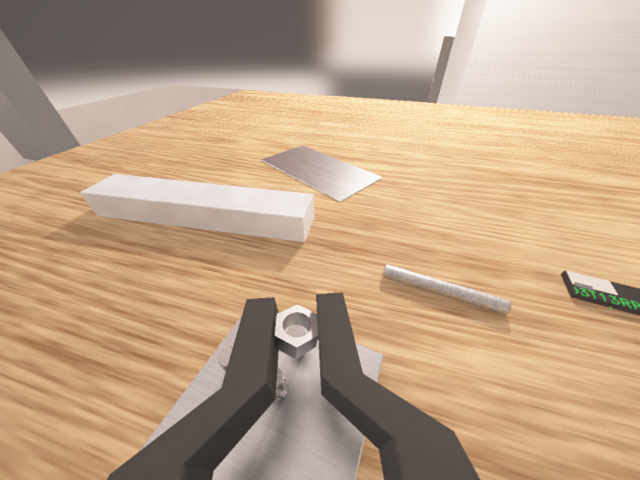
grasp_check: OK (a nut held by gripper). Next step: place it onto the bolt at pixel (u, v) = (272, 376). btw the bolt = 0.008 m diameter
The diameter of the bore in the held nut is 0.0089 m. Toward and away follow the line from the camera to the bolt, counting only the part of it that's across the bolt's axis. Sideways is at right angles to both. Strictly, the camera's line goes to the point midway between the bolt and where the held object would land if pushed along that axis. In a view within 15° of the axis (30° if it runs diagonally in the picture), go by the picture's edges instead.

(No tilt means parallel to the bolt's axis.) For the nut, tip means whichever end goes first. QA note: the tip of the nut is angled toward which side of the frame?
Left
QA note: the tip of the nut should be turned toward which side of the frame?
Right
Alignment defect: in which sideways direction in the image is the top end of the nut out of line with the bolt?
Right
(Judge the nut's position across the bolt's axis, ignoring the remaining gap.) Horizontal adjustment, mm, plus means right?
-11.0 mm
